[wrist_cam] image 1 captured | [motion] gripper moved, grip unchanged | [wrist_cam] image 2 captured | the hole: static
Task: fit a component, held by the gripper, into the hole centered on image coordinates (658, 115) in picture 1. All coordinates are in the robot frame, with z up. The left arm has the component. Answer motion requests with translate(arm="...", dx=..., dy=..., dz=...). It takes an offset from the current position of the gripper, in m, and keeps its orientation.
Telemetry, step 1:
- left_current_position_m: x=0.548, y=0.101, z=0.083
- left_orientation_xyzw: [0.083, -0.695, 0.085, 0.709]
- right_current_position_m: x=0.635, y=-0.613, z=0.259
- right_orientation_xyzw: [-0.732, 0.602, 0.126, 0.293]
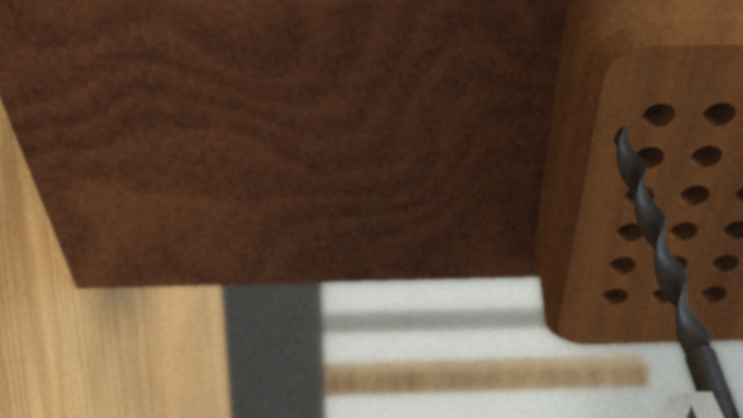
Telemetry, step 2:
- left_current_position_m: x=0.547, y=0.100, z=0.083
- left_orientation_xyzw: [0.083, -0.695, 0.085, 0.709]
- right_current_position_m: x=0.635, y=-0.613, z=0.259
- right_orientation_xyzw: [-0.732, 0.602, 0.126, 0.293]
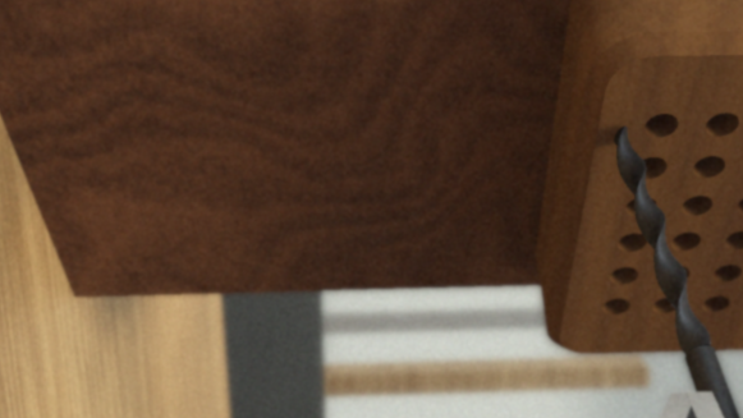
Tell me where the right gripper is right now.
x=0.635, y=-0.613, z=0.259
